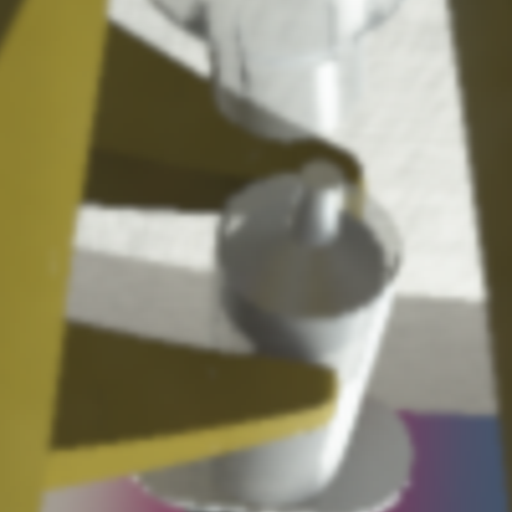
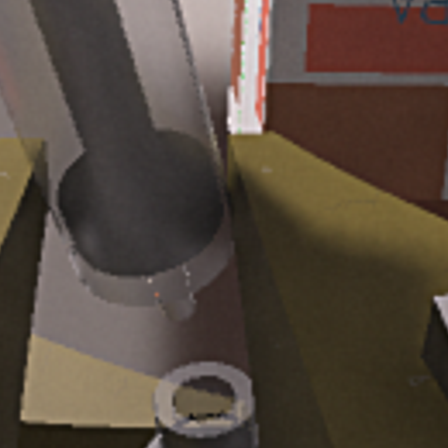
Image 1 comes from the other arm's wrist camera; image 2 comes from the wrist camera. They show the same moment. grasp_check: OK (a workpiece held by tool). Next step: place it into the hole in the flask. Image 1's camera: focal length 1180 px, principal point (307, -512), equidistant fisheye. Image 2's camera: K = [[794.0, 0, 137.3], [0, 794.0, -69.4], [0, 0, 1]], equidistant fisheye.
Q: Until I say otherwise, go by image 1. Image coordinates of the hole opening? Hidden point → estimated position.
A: (288, 76)
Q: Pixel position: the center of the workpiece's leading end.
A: (321, 177)
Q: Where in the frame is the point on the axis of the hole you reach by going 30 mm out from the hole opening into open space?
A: (298, 232)
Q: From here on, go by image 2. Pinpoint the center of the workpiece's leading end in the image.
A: (179, 309)
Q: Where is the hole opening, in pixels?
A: (204, 398)
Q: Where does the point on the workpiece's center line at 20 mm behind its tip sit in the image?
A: (136, 187)
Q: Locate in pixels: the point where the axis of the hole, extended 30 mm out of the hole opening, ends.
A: (187, 213)
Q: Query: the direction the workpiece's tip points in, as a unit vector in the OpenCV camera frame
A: [0.25, 0.90, 0.36]
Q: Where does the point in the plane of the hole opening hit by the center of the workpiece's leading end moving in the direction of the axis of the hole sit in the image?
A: (187, 383)
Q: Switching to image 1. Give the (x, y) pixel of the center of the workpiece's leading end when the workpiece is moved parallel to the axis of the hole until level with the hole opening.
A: (319, 98)
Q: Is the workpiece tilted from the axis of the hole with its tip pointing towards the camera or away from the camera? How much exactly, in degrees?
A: 7° away
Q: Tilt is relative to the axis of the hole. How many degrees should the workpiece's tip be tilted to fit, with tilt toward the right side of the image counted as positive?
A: -7°
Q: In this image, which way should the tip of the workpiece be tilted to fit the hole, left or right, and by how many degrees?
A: Left, 7 degrees
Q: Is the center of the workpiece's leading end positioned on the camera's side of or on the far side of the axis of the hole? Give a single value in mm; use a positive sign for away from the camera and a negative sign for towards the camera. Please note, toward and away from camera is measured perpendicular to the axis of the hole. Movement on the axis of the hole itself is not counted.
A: -2.4
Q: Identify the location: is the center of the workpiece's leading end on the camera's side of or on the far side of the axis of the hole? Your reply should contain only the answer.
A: camera's side
